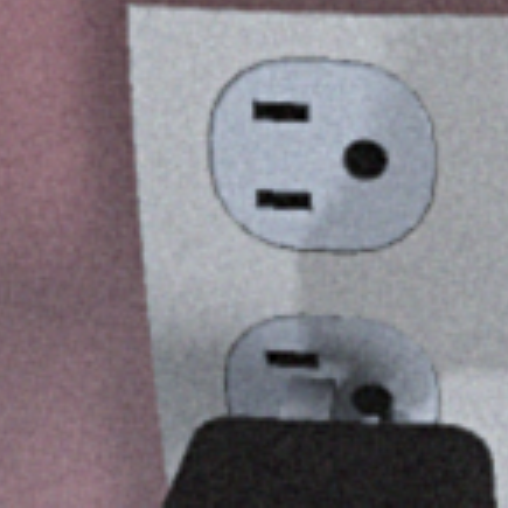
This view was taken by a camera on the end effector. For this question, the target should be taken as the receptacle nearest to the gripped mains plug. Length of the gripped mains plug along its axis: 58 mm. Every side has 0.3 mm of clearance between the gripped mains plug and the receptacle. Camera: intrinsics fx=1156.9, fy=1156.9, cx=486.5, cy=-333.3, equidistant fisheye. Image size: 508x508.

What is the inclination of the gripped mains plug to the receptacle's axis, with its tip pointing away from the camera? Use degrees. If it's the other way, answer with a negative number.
3

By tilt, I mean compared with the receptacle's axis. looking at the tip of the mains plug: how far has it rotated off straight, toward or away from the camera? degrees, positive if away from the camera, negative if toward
+3°

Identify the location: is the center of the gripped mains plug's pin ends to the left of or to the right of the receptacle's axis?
Right

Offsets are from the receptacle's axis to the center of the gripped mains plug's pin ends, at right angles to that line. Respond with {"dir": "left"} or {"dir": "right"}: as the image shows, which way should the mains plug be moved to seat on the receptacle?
{"dir": "left"}

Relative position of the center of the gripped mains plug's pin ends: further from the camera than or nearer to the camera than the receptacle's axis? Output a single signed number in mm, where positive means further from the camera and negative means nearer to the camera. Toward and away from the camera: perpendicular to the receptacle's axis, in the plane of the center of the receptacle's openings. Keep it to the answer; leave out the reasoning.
0.9

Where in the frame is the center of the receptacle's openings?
[330, 398]

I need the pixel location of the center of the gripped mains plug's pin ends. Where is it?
[352, 420]

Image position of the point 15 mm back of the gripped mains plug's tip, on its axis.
[344, 475]

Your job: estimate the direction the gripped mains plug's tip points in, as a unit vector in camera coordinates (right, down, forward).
[-0.03, 0.12, 0.99]

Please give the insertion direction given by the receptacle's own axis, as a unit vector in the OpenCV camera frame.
[0.00, 0.08, 1.00]

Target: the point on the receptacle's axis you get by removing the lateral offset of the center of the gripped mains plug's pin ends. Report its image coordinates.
[328, 409]

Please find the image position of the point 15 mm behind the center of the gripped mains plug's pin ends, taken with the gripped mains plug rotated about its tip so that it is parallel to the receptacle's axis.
[340, 479]

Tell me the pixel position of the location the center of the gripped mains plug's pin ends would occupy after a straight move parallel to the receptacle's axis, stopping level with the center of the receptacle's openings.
[355, 408]
